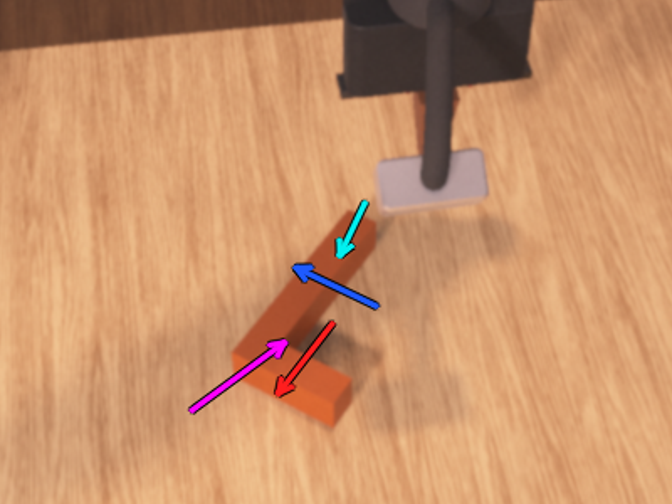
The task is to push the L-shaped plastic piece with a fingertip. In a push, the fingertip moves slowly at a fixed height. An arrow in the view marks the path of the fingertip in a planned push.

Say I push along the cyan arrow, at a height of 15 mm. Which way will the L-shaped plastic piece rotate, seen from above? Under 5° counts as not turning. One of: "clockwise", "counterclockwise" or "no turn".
no turn

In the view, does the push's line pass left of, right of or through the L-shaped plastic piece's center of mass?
Through it

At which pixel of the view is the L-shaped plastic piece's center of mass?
[306, 320]

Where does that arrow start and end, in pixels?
From [365, 202] to [339, 255]
